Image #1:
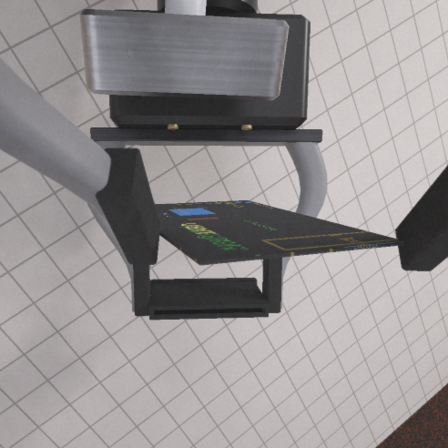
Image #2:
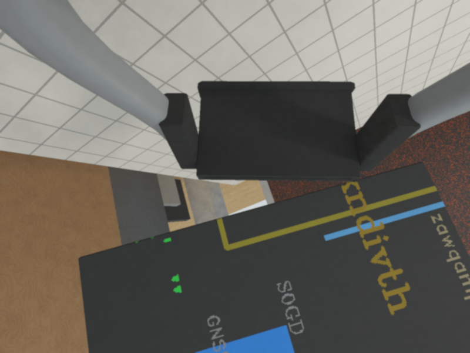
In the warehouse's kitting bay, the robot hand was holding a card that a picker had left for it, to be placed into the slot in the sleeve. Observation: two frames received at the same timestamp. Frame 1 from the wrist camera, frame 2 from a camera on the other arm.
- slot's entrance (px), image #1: [209, 311]
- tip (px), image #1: [188, 203]
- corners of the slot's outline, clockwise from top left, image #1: [154, 311], [264, 308], [263, 312], [154, 315]
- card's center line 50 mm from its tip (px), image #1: [242, 224]
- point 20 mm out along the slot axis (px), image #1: [213, 329]
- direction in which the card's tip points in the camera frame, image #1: [-0.35, -0.28, 0.89]
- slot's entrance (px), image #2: [276, 178]
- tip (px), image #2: [255, 207]
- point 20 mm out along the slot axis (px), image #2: [277, 232]
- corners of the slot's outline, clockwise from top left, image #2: [203, 176], [351, 178], [348, 180], [204, 178]
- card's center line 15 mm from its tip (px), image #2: [287, 312]
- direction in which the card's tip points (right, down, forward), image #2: [-0.27, -0.93, 0.25]
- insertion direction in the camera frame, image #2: [0.02, -0.97, 0.25]
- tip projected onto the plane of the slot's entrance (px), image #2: [255, 96]
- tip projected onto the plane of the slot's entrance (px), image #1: [186, 198]
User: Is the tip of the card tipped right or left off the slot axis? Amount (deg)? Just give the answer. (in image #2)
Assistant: left, 16°
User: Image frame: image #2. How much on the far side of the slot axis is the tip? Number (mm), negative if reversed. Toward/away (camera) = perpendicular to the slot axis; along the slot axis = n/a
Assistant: -58
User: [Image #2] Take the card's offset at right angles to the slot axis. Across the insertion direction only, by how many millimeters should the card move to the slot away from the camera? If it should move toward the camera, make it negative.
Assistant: +58 mm
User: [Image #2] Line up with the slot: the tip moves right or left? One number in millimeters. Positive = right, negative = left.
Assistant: 5
